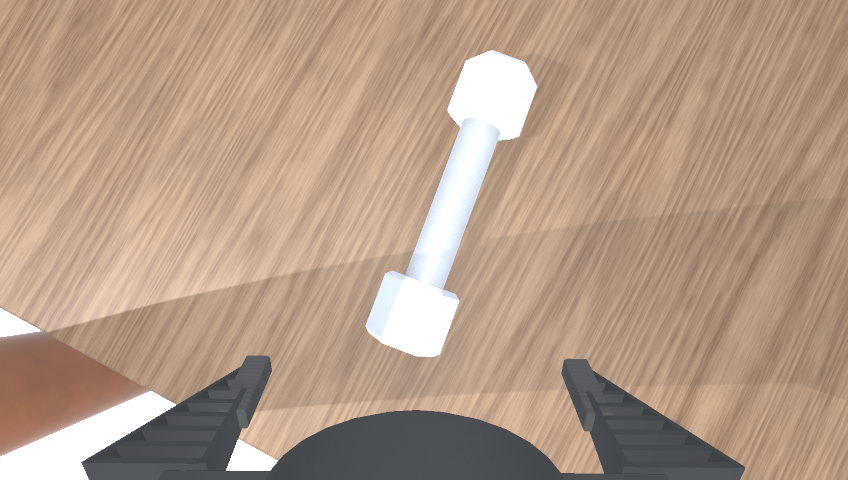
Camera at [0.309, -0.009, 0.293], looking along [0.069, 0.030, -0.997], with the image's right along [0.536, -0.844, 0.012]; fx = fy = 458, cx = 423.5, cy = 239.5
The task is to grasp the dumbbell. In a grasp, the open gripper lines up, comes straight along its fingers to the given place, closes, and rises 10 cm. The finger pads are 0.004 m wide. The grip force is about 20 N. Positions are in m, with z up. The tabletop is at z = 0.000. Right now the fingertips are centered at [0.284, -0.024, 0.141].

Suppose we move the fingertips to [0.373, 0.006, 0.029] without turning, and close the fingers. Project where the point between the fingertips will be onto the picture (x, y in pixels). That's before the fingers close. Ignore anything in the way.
[456, 166]

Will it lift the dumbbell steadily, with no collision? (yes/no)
no

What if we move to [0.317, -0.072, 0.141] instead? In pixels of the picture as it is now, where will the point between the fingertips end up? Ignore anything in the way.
[595, 358]

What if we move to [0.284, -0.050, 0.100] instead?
[469, 379]

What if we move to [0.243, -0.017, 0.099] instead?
[349, 419]

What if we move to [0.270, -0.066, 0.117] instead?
[493, 445]

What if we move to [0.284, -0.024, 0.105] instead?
[417, 347]

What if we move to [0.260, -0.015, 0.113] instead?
[363, 391]

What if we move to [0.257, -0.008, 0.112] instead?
[345, 388]

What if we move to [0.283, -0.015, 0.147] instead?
[390, 354]
